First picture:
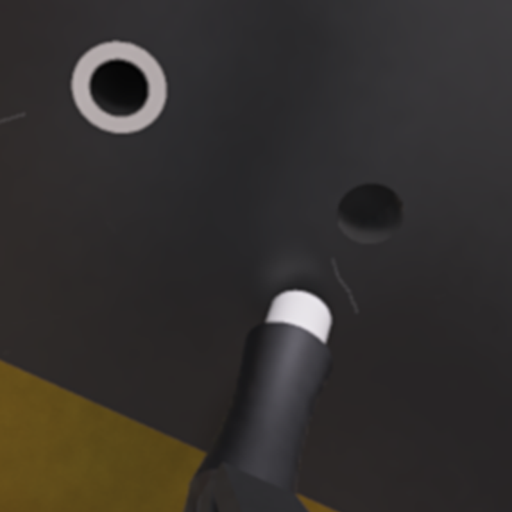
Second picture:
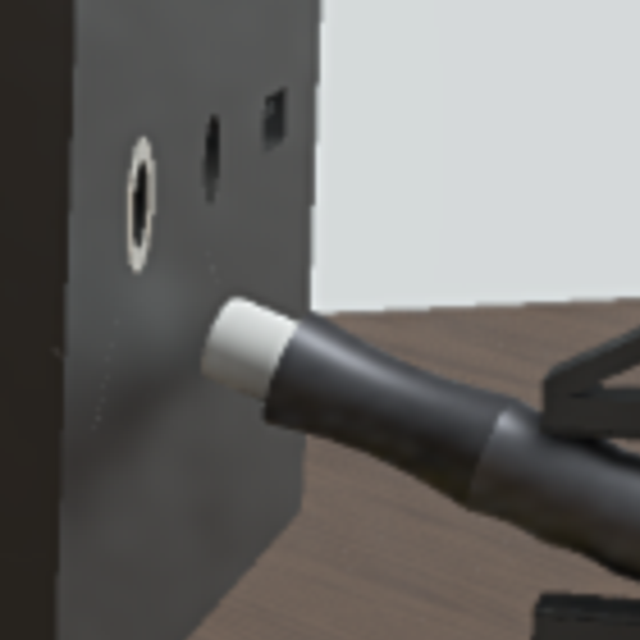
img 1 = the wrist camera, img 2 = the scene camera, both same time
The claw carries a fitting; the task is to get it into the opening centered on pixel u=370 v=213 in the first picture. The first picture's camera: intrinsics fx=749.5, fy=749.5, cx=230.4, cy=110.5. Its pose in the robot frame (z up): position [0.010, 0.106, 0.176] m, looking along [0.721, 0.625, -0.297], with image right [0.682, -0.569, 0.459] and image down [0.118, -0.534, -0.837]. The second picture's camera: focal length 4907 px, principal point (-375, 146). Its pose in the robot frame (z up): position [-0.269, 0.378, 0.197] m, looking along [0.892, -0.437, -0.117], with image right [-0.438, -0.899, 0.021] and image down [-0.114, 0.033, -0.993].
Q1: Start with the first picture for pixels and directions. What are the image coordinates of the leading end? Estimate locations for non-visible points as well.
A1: (301, 312)
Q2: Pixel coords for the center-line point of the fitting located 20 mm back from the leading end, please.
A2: (257, 452)
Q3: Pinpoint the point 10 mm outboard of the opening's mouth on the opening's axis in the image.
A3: (382, 255)
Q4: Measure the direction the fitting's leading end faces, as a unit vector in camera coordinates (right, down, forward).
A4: [0.30, -0.50, 0.81]
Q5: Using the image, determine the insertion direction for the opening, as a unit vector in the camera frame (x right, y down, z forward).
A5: [0.04, -0.31, 0.95]
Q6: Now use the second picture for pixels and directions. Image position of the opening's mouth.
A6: (212, 159)
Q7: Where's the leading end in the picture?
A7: (219, 336)
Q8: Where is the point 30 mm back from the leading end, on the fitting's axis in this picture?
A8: (538, 474)
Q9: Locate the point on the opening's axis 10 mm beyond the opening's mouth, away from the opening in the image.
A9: (327, 166)
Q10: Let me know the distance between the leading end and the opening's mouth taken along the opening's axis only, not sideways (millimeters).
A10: 1 mm
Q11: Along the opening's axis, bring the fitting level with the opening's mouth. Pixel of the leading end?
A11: (204, 335)
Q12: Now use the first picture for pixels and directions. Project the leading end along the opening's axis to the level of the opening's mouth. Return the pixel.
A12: (300, 306)
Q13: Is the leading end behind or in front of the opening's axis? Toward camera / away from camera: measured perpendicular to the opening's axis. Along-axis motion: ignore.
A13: Behind
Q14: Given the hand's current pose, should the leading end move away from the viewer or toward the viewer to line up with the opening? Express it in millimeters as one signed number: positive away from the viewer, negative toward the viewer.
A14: -11
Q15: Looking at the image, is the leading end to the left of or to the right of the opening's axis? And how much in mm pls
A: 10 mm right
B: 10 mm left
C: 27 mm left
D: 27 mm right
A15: B
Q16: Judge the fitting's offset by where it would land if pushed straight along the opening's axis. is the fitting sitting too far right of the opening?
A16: no
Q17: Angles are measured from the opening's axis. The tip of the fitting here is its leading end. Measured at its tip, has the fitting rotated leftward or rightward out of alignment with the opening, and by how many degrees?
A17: Rightward, 17°
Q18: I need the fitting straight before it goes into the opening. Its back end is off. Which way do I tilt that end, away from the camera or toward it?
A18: Toward the camera.
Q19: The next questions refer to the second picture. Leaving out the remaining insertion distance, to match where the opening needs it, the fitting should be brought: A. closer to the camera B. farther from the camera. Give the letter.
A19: A
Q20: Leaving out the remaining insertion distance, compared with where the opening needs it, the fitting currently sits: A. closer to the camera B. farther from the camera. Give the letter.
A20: B
